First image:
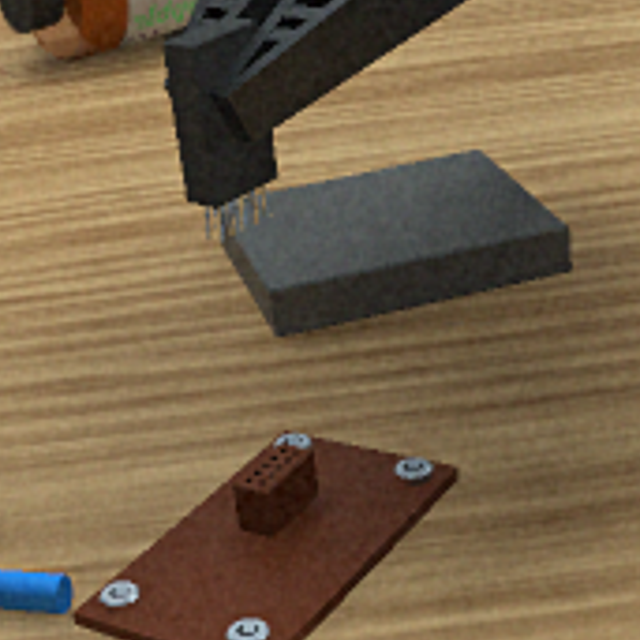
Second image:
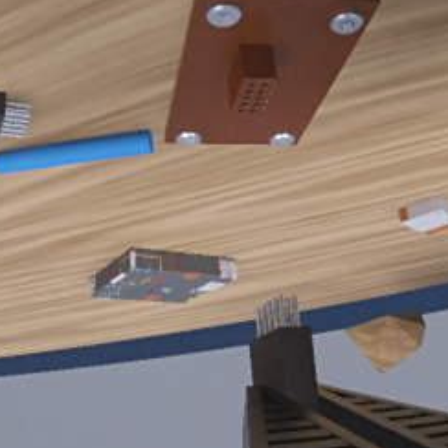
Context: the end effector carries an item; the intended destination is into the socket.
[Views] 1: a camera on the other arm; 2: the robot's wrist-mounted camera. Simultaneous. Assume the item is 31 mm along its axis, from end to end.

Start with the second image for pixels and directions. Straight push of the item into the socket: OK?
No. Roll the item 10° counterclockwise, as seen from its rear end. Then slide it straight in.

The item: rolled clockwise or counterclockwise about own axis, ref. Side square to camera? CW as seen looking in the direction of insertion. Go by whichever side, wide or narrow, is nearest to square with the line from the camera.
Clockwise

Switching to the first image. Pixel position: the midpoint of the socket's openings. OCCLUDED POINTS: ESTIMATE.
(273, 466)

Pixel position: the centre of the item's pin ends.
(238, 227)

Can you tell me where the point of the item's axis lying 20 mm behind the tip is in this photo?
(220, 102)

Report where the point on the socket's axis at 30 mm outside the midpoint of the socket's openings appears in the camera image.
(248, 299)

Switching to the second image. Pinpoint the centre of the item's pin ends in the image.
(275, 301)

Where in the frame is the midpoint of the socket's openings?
(252, 99)

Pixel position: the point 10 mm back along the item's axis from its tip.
(280, 356)

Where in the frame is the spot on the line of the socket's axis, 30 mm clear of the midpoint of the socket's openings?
(268, 238)

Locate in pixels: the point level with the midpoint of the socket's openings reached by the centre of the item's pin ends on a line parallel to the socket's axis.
(253, 99)

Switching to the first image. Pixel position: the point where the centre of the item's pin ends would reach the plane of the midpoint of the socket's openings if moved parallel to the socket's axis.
(273, 466)
